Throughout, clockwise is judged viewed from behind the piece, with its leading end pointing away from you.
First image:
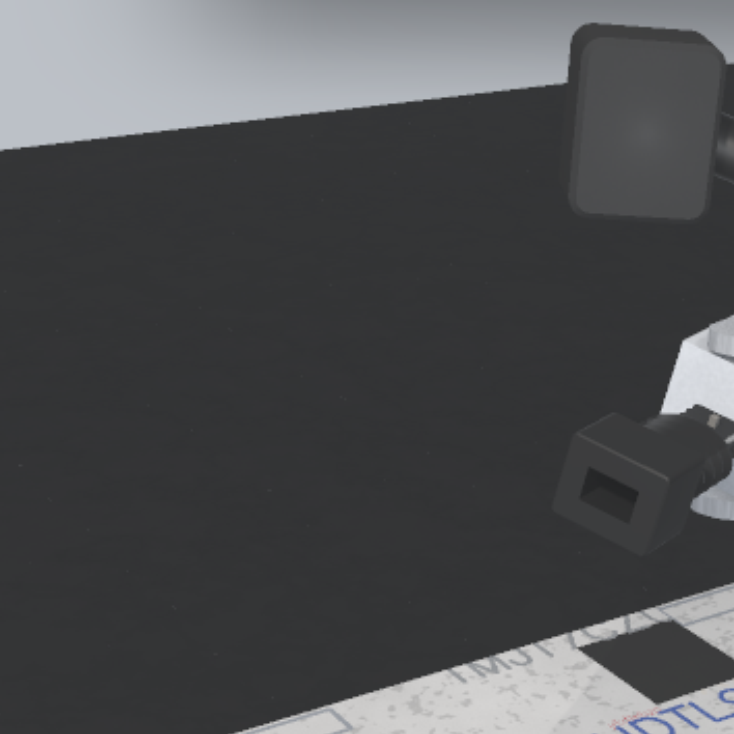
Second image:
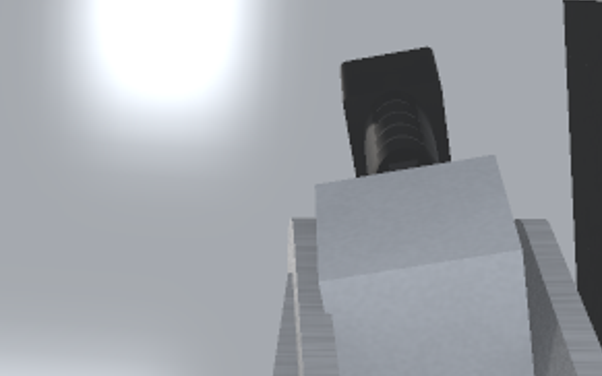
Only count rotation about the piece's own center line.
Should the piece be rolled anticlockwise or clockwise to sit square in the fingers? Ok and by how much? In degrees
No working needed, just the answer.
13° clockwise
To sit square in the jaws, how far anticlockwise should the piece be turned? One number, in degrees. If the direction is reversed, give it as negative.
-13
